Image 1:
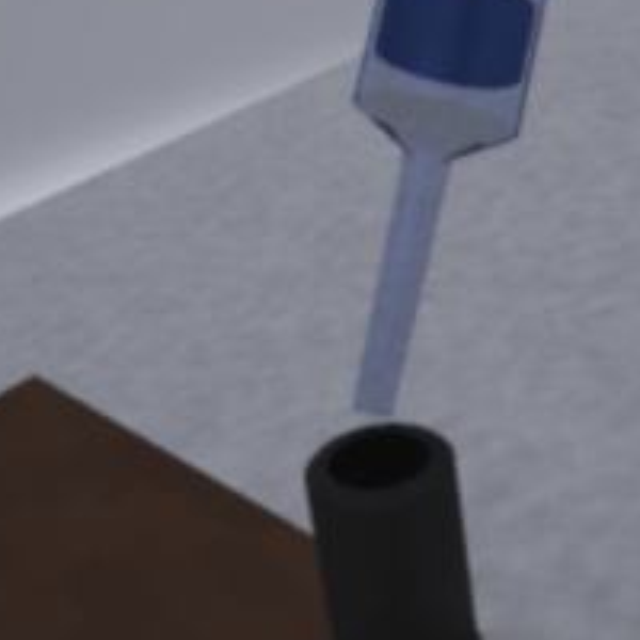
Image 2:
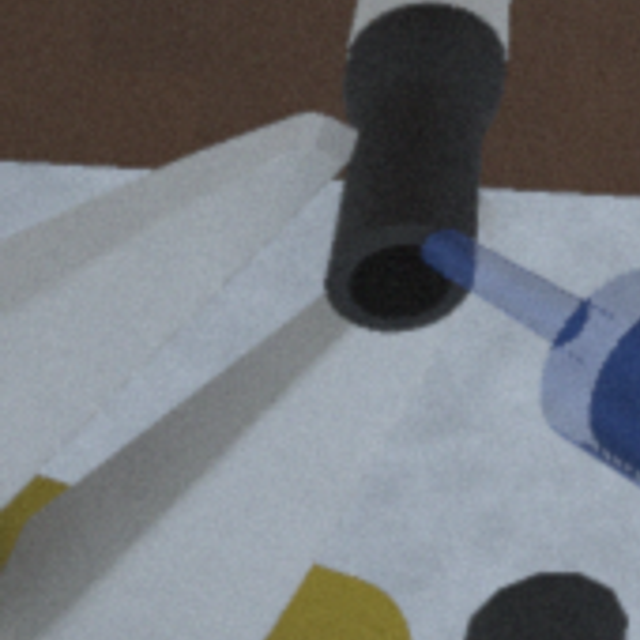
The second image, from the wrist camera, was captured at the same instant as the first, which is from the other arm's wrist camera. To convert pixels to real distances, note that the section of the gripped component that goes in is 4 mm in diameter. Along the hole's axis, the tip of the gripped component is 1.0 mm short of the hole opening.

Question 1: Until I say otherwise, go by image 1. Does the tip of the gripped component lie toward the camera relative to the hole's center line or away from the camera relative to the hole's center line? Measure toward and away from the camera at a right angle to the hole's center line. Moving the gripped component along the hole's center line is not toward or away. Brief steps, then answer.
Image 1: tip at (371, 413), hole at (378, 459)
Image 2: tip at (441, 247), hole at (401, 282)
Let g be the gap along the axis, d the offset away from image 1's camera, and s the offset to the right in image 1
s ≈ 0.0 mm
In image 1 it looks 3.5 mm out along the axis: 0.86 g + 0.51 d = 3.5
In image 2 it looks -2.8 mm out along the axis: 0.6 g - 0.68 d + 0.42 s = -2.8
Solving: g = 1.1 mm, d = 5.1 mm
Answer: away

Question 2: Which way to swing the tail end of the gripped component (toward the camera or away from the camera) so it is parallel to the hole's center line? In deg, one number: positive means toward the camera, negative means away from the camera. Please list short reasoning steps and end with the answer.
If it were straight, the gripped component would be seen about 61° from end-on
It's seen about 89° from end-on
Its tail end leans 89 - 61 = 28° away from the camera, so its tip points toward the camera
Answer: 28

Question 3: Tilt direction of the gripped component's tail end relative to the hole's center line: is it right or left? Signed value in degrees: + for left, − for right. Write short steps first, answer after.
Tip at (371, 413)
30 mm back along its center line: (451, 48)
If it were straight, that would be at (314, 33)
The difference has a component of 142.6 px right
At about 13.18 px/mm, that's 142.6 / 13.18 = 10.8 mm
Its tail end leans asin(10.8 / 30) = 21° that way, so its tip points left
Answer: -21
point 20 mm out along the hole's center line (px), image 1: (340, 205)
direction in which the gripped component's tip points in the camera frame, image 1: [-0.21, 0.96, -0.19]
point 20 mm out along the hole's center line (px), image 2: (380, 450)
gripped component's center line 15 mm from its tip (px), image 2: (550, 311)
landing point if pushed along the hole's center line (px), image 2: (441, 239)
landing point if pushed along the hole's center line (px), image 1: (373, 425)

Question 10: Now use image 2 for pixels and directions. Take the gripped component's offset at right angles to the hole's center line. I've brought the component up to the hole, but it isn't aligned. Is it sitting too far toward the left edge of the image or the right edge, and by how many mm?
The right edge, 2.7 mm

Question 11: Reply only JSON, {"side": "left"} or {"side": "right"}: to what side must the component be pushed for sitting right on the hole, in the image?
{"side": "left"}
